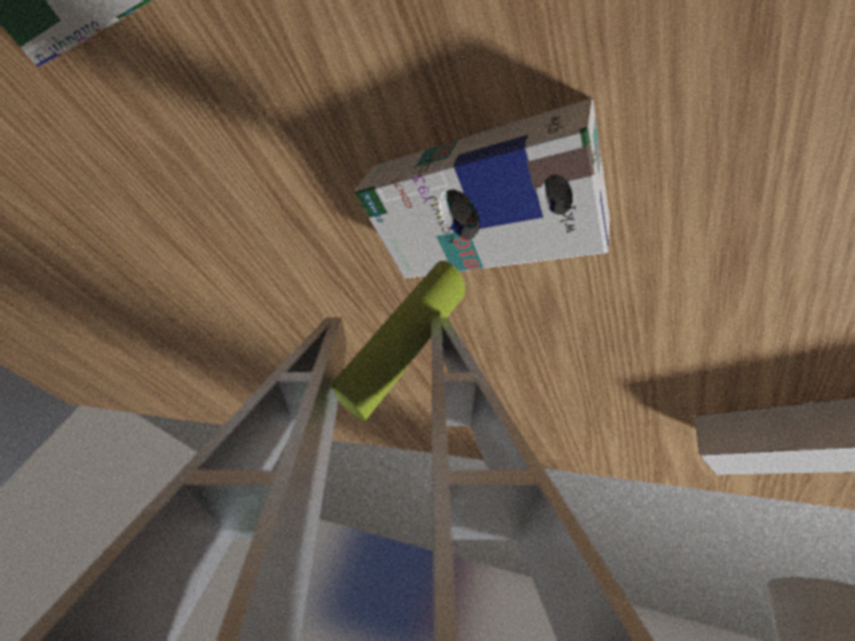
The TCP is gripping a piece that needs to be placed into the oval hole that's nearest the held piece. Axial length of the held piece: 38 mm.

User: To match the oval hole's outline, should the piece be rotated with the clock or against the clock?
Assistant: against

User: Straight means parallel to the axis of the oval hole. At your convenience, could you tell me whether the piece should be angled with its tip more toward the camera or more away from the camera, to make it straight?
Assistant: Away

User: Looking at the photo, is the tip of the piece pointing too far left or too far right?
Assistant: It's pointing too far right.

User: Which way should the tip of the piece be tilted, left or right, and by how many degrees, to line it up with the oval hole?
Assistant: Left, 15 degrees

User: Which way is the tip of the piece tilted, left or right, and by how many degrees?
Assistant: Right, 15 degrees

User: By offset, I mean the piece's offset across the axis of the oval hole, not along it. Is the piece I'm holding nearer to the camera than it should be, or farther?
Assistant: It's farther than it should be.

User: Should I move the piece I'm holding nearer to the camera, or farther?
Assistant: I should move it nearer.

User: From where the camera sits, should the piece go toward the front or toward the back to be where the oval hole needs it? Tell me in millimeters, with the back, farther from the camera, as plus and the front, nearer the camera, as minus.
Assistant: -6.4 mm

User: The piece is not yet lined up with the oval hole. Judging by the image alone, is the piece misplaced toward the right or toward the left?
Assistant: Toward the right

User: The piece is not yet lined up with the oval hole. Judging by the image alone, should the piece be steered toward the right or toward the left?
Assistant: Toward the left

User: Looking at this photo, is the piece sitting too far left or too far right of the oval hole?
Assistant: It's sitting too far right.
